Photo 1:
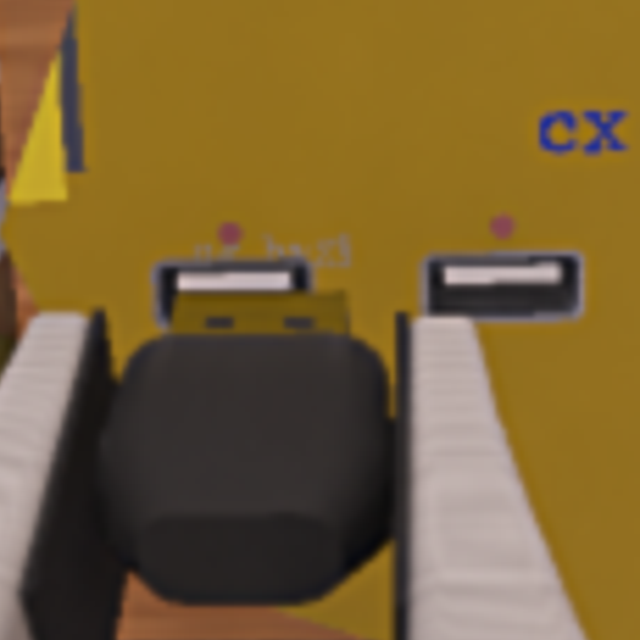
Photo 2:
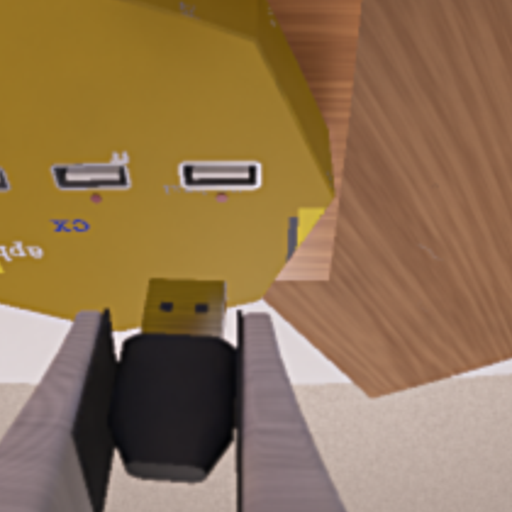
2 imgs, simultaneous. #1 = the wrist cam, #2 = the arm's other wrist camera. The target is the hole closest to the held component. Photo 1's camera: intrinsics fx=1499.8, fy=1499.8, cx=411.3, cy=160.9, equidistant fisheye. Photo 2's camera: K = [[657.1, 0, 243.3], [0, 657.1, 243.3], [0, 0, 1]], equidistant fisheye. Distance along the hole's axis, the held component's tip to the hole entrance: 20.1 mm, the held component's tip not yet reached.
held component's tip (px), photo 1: (263, 319)
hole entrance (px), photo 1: (233, 294)
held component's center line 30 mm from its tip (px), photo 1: (240, 547)
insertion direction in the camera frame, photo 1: [-0.02, -0.22, 0.98]
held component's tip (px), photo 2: (188, 287)
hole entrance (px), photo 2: (220, 175)
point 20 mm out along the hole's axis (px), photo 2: (214, 270)
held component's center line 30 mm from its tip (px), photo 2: (166, 464)
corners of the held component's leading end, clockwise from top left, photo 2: (149, 276), (227, 280), (227, 298), (152, 295)
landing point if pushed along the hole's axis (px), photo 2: (197, 193)
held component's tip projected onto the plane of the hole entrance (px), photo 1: (281, 242)
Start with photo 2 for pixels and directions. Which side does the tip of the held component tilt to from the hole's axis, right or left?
right
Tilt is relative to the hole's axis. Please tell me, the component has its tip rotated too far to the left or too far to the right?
Too far to the right.
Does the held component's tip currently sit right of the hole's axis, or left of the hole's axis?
left
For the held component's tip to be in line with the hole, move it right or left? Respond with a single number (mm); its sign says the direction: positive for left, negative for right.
-3.7
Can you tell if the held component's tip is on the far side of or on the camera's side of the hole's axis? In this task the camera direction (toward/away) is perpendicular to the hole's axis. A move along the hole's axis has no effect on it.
far side
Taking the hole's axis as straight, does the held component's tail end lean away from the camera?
no
